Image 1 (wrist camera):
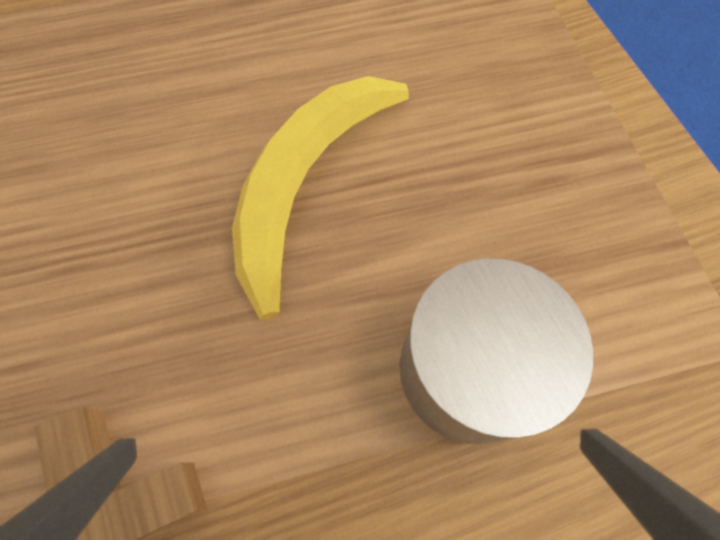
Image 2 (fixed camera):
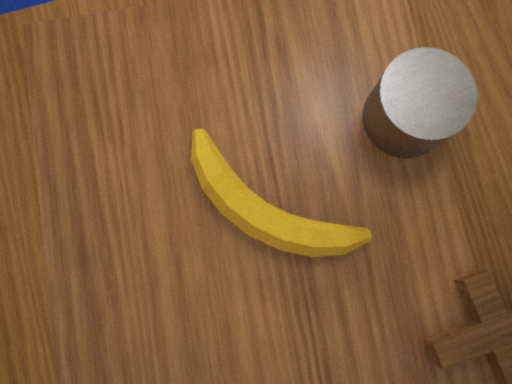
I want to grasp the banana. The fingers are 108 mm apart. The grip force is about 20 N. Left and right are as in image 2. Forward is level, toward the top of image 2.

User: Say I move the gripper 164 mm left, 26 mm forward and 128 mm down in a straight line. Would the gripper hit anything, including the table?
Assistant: Yes.
